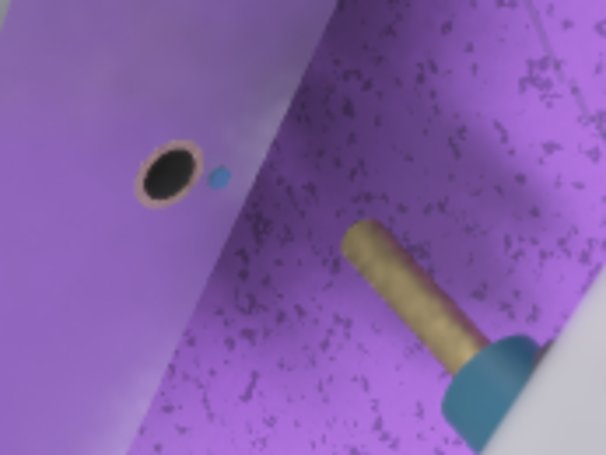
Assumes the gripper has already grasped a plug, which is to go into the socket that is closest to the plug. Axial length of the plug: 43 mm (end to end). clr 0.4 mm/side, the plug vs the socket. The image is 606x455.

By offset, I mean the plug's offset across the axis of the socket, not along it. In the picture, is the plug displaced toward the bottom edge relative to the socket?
No

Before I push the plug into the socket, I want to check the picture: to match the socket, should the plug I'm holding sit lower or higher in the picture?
lower

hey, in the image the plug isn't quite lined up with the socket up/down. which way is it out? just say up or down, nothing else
up

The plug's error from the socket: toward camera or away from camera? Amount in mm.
Away from camera, 4.2 mm.

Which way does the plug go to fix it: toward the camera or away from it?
Toward the camera, 4.2 mm.

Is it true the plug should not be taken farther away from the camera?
Yes

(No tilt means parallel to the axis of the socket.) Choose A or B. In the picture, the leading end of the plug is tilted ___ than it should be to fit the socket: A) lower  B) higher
B

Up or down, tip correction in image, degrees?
Down 6°

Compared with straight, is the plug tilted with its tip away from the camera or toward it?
It's tilted with its tip away from the camera.

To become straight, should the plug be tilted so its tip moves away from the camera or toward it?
It should be tilted so its tip moves toward the camera.

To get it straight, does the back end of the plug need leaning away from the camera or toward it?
Away from the camera
